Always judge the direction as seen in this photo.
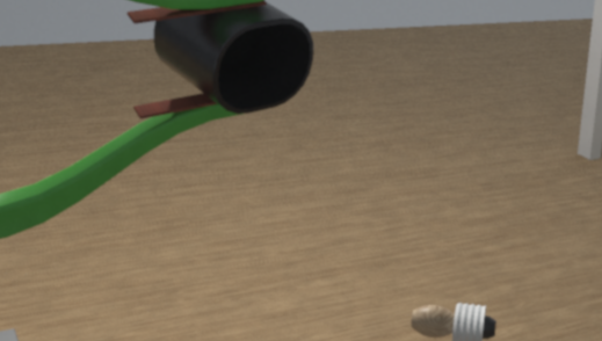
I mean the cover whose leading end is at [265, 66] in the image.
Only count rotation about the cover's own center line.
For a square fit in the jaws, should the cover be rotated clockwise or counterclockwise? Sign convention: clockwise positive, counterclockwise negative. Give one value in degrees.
-6
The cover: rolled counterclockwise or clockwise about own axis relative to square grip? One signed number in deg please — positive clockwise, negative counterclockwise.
+6
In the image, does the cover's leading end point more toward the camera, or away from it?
toward
